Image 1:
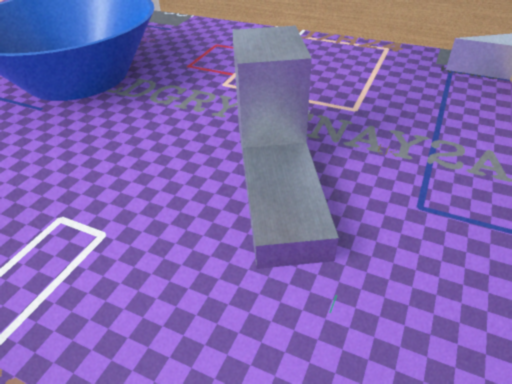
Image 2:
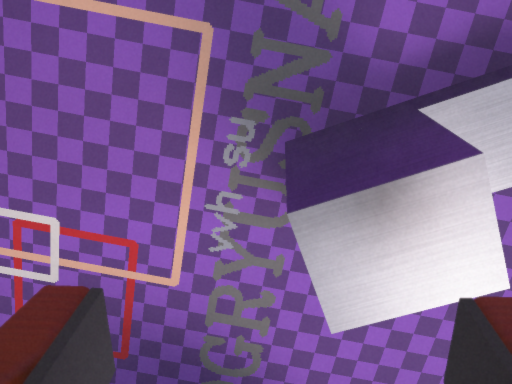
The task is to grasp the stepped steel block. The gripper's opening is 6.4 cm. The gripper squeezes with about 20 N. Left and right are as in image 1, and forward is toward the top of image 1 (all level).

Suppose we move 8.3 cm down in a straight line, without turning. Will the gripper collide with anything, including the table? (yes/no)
yes
